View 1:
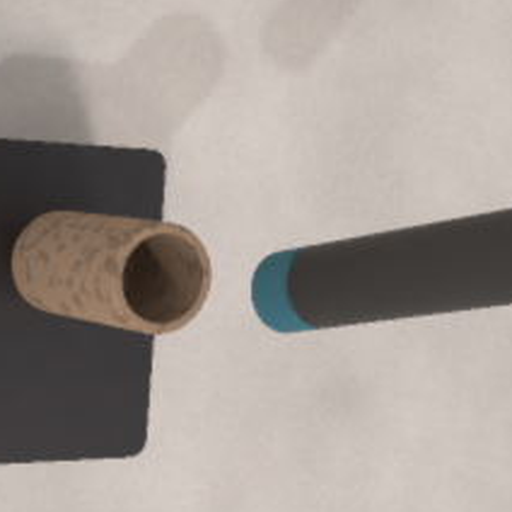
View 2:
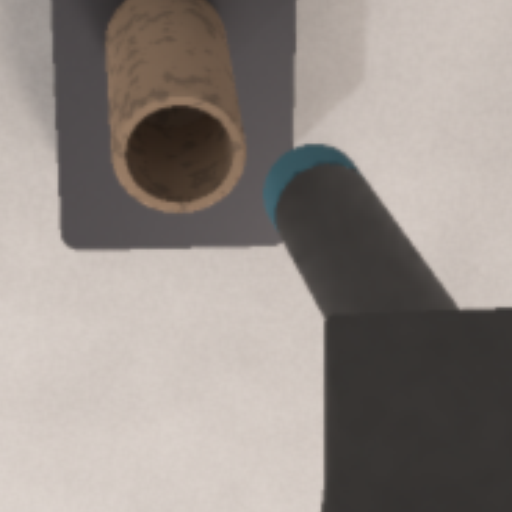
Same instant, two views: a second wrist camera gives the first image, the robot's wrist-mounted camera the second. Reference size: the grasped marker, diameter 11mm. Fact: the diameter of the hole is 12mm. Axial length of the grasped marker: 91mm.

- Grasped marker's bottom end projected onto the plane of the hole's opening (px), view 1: (254, 288)
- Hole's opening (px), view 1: (163, 278)
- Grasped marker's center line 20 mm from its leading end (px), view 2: (347, 246)
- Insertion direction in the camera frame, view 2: [-0.16, -0.52, 0.84]
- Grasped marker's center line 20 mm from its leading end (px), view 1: (373, 278)
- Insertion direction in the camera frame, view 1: [-0.63, 0.00, 0.78]
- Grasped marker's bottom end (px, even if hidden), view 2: (311, 189)
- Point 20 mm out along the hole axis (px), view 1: (239, 291)
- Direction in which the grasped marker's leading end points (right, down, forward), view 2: [-0.24, -0.36, 0.90]
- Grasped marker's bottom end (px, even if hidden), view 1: (280, 292)
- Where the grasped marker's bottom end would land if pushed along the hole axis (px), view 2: (304, 162)
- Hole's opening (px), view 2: (179, 154)
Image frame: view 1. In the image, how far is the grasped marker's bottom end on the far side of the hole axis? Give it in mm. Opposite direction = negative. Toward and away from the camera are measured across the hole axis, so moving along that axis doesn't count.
+14
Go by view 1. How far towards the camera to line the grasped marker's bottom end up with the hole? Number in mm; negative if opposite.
+14
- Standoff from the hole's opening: 7 mm
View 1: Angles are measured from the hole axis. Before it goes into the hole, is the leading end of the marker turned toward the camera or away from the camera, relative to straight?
toward
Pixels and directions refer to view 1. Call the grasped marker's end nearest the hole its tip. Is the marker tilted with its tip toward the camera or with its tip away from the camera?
It's tilted 3° with its tip toward the camera.
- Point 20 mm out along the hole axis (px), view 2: (189, 239)
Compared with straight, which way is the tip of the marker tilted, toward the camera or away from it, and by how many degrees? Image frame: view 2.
Away from the camera, 9°
